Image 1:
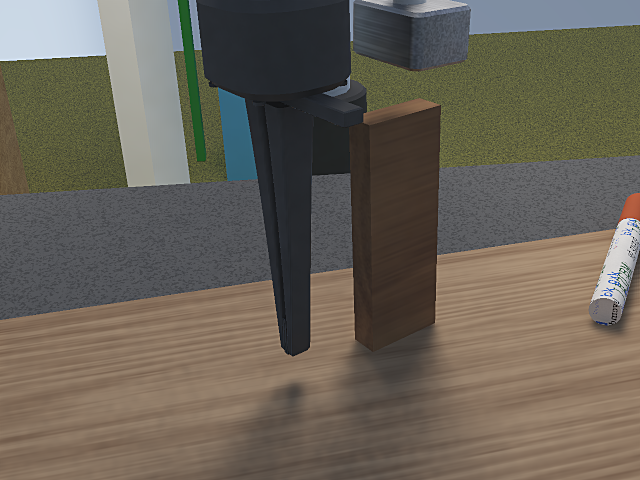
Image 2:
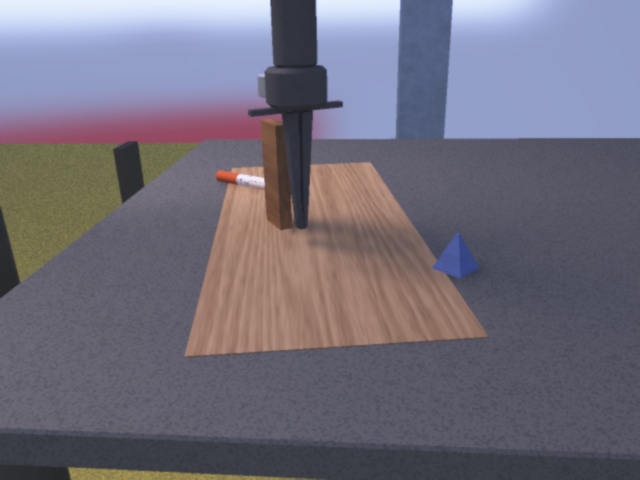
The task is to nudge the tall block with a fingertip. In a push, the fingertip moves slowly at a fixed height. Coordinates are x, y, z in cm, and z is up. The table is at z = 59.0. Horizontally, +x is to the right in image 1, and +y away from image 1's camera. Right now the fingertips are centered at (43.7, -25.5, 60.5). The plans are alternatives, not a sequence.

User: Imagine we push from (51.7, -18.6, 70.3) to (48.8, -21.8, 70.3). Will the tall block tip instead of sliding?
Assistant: Yes.

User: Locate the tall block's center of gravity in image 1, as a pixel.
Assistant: (395, 228)

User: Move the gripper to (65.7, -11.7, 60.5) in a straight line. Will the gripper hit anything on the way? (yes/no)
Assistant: yes

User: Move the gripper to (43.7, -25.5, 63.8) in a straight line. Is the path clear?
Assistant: Yes
